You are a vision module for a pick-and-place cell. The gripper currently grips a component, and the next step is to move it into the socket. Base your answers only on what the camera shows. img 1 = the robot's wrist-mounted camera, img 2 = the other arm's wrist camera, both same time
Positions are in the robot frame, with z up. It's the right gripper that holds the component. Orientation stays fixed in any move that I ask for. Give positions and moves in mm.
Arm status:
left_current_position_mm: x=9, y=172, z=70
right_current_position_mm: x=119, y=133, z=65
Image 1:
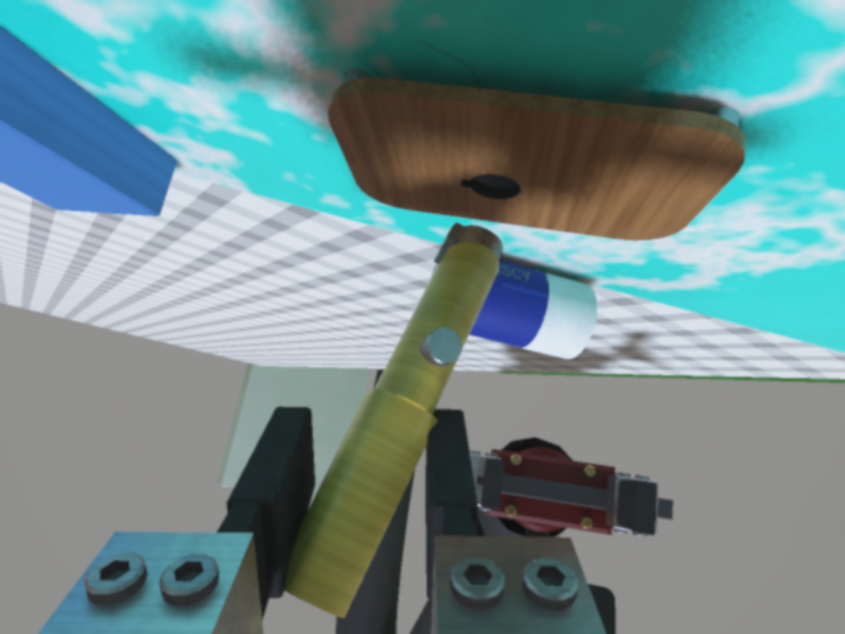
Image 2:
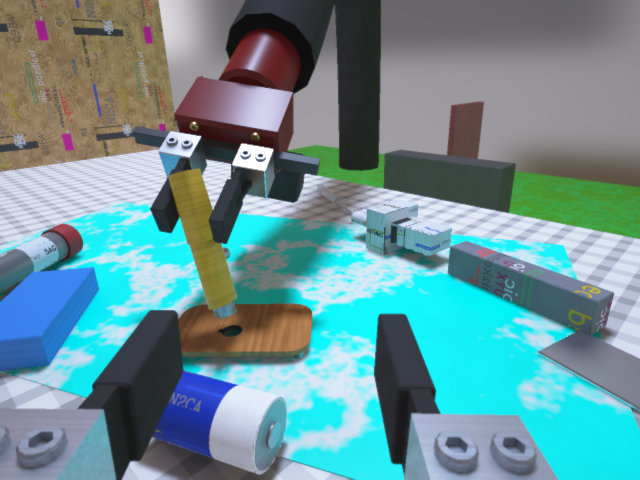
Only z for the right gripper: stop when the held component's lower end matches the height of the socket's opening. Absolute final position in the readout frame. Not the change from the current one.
x=119, y=133, z=54
